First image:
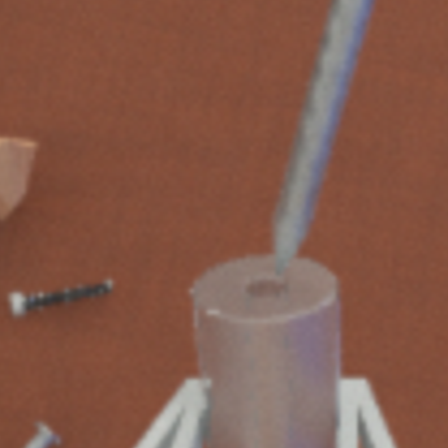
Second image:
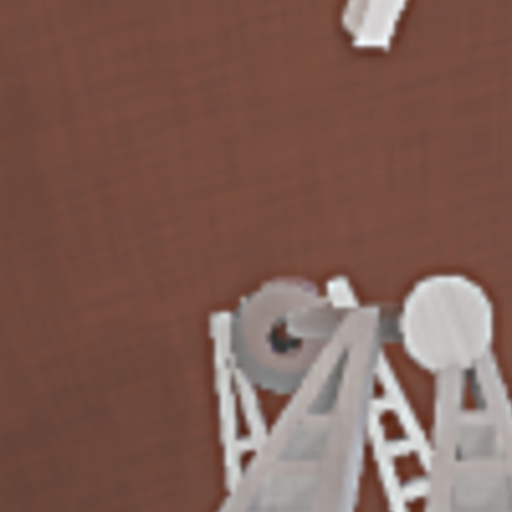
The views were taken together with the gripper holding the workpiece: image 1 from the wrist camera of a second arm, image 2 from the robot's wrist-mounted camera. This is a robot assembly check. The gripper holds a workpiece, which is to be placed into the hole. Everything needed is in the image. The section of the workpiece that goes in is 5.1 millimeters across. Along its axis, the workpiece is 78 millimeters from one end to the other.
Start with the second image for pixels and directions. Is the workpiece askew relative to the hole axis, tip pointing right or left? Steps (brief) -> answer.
Tip at [289, 323]
50 mm back along its center line: [374, 323]
If it were straight, that would be at [280, 347]
The difference has a component of 94.0 px right
At about 7.26 px/mm, that's 94.0 / 7.26 = 12.9 mm
Its tail end leans asin(12.9 / 50) = 15° that way, so its tip points left
Answer: Left

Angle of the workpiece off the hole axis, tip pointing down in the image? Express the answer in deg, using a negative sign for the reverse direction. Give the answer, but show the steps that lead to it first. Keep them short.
Tip at [289, 323]
50 mm back along its center line: [374, 323]
If it were straight, that would be at [280, 347]
The difference has a component of 21.6 px up in the image
At about 7.27 px/mm, that's 21.6 / 7.27 = 3.0 mm
Its tail end leans asin(3.0 / 50) = 3° that way, so its tip points down in the image
Answer: 3

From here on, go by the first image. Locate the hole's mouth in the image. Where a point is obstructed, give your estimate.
[265, 284]

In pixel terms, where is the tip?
[278, 274]

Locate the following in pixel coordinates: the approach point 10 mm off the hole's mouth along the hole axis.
[261, 216]

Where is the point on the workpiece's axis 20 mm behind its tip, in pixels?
[314, 140]

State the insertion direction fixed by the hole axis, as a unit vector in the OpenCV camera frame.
[0.00, 0.83, 0.55]

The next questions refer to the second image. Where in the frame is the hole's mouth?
[284, 338]

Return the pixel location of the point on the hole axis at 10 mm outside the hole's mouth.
[282, 342]

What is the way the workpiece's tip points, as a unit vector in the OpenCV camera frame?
[-0.42, 0.01, 0.91]

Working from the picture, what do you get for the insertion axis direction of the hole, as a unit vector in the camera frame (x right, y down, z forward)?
[-0.17, -0.05, 0.98]

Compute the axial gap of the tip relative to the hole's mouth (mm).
0.5

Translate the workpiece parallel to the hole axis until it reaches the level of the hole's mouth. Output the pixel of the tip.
[289, 323]

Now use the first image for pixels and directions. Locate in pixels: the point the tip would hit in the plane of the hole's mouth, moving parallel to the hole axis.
[278, 277]

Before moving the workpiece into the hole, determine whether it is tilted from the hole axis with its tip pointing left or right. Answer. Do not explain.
Left

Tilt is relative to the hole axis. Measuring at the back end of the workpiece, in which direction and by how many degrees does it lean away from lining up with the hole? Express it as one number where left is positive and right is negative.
-15°
